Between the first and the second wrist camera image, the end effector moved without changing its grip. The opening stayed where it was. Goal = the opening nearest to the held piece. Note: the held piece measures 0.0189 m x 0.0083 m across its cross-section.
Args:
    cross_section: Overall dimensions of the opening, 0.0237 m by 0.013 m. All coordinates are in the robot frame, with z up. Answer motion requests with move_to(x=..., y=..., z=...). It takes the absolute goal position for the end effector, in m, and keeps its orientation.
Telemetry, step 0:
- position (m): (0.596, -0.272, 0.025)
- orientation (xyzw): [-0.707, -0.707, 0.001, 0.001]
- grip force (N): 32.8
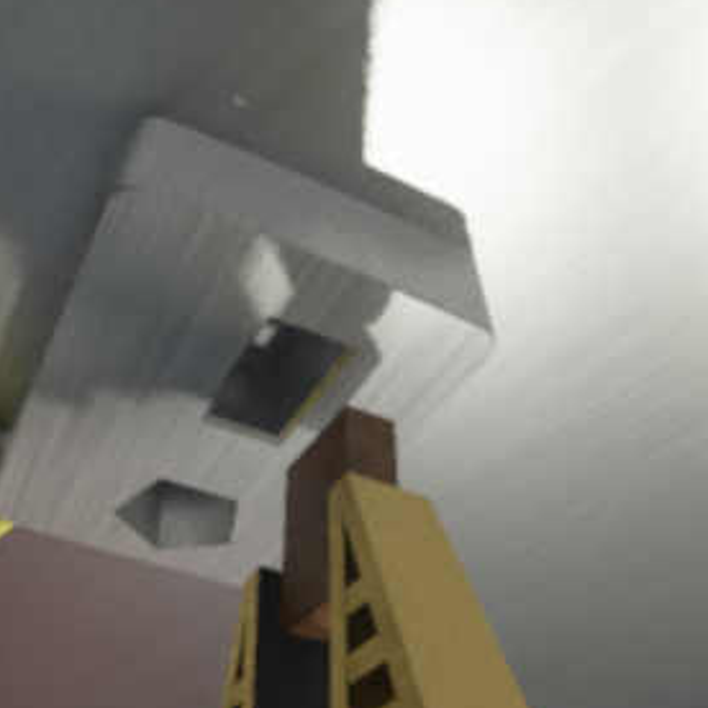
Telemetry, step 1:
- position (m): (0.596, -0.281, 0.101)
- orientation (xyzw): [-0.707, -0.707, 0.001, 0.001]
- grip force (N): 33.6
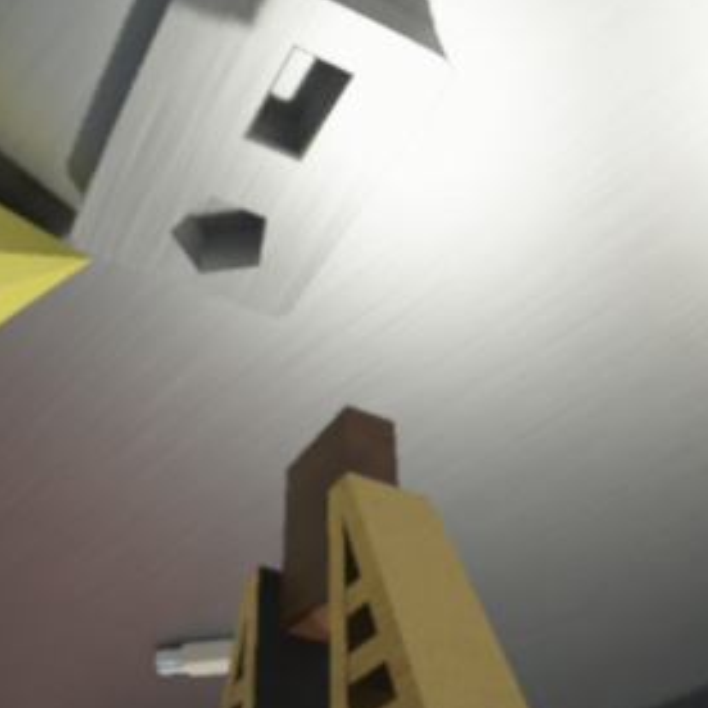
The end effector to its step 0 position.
move_to(x=0.596, y=-0.272, z=0.025)
